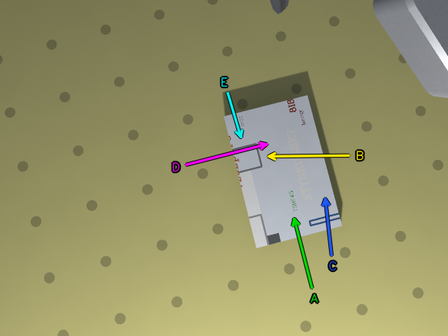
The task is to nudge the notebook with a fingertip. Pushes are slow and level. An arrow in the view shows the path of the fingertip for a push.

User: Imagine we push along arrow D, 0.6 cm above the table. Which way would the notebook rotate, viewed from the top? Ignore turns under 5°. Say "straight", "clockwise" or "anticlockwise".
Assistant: clockwise

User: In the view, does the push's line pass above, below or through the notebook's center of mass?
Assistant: Above it

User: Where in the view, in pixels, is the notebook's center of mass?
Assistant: (282, 171)

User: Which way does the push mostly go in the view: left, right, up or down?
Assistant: right

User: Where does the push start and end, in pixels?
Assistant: From (186, 164) to (266, 144)
